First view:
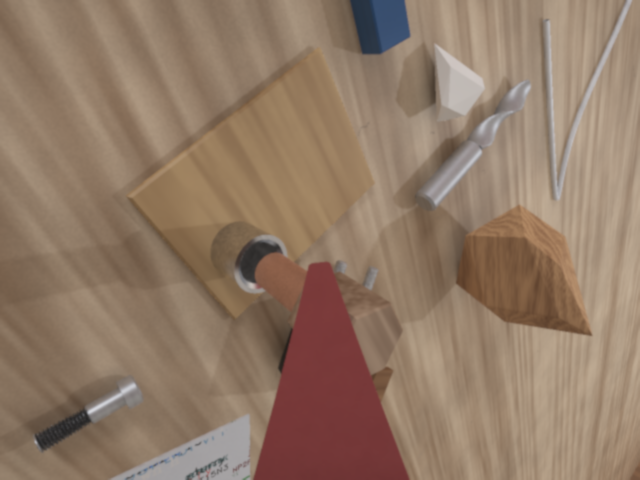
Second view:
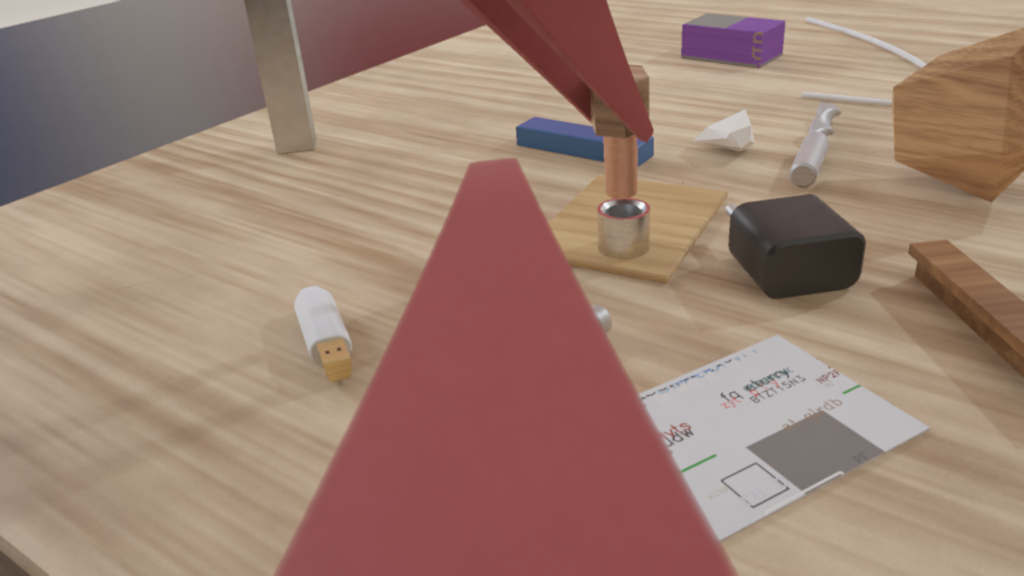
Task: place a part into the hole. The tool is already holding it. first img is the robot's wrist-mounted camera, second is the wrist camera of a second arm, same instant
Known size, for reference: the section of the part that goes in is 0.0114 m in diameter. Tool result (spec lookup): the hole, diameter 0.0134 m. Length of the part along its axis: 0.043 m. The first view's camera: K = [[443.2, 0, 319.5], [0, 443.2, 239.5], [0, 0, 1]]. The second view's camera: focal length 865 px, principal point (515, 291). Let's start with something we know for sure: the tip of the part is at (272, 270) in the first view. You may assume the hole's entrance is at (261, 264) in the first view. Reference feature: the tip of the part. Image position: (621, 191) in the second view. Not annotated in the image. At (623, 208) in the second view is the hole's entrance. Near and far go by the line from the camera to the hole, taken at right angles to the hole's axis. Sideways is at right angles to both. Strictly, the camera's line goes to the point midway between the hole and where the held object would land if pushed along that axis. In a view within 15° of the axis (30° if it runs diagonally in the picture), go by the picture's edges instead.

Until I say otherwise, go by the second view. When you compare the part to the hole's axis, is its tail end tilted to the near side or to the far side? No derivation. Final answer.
Near side

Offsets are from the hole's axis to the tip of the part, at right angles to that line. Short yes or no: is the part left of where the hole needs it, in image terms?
Yes

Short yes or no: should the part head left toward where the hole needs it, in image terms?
No
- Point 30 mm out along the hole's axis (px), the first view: (324, 302)
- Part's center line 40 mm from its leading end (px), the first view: (361, 338)
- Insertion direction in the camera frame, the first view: [-0.63, -0.29, 0.72]
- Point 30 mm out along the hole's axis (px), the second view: (623, 128)
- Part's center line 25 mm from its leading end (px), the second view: (620, 125)
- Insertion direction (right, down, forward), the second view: [0.06, 0.86, 0.50]
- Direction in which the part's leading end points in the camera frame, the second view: [0.09, 0.83, 0.54]
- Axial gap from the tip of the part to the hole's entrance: 0.7 cm
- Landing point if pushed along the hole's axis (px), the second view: (621, 208)
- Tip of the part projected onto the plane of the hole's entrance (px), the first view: (260, 263)

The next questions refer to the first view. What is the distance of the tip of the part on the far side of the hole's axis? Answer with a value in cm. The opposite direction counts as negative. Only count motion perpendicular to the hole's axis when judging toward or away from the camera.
-0.1

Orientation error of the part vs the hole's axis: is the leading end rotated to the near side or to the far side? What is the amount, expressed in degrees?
Far side, 1°
